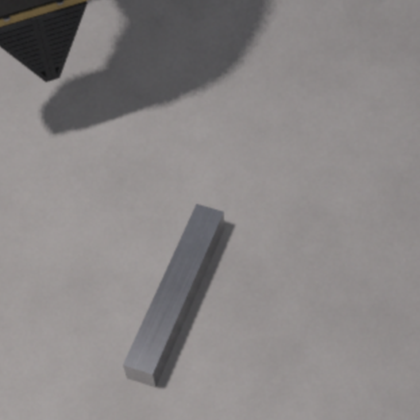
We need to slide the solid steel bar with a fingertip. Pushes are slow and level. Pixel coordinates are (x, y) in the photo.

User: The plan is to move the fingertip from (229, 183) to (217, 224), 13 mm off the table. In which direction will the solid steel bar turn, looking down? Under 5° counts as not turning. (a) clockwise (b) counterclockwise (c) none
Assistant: c
